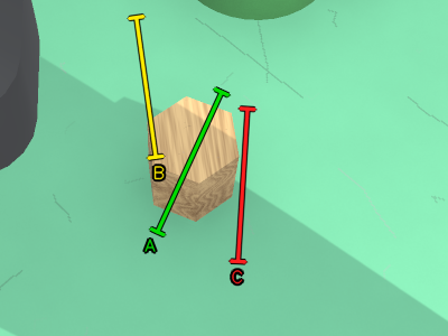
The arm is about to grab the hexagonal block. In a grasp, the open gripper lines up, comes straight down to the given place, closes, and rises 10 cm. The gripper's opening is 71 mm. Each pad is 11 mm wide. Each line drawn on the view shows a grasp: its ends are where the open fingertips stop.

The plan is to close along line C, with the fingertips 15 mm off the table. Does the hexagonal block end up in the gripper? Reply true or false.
false
